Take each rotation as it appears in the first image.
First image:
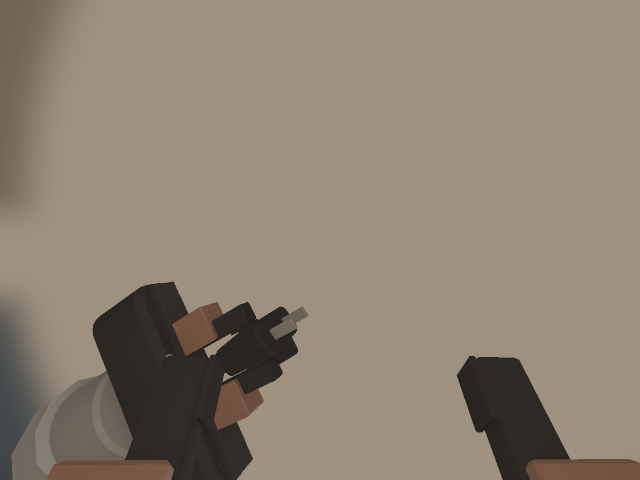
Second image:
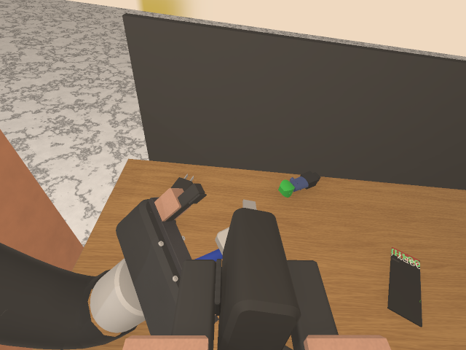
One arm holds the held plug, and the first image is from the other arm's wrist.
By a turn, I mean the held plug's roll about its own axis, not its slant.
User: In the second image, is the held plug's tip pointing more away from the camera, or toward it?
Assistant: Away
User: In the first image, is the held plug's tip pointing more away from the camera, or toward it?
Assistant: Toward
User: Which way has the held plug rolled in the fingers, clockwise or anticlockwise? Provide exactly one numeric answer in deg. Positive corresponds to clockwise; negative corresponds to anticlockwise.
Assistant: -10.9
